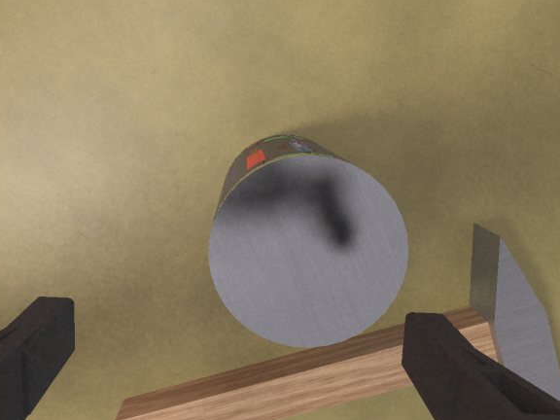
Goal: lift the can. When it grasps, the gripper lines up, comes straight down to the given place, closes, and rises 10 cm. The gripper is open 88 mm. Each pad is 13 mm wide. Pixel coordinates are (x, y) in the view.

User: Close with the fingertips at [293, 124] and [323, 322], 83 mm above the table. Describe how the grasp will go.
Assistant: It's held firmly, and lifts cleanly.
